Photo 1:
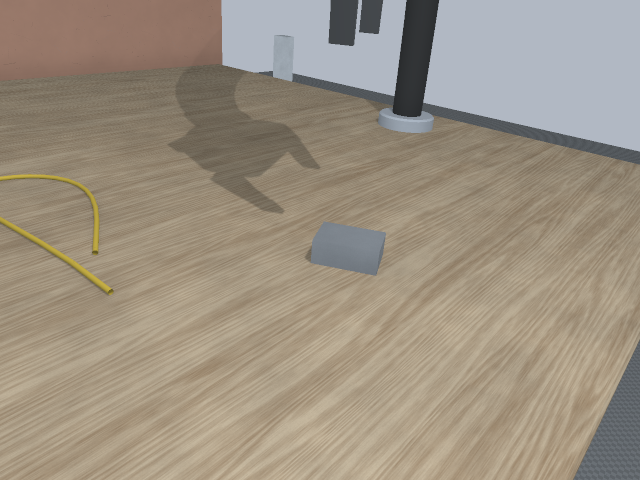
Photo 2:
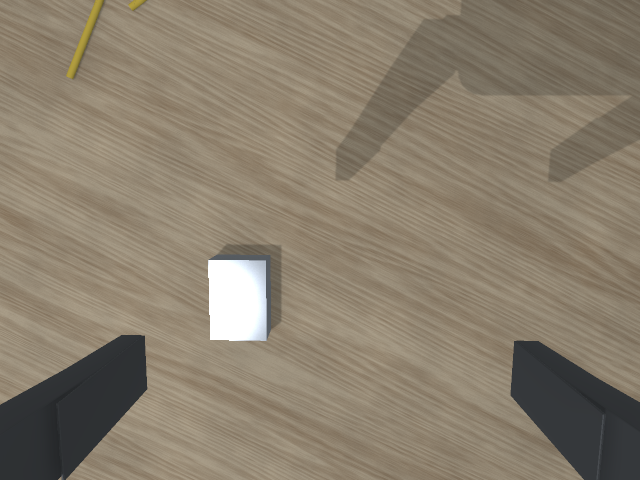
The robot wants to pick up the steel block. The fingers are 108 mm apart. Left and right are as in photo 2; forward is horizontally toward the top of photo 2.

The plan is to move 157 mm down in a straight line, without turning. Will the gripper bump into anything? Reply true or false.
true
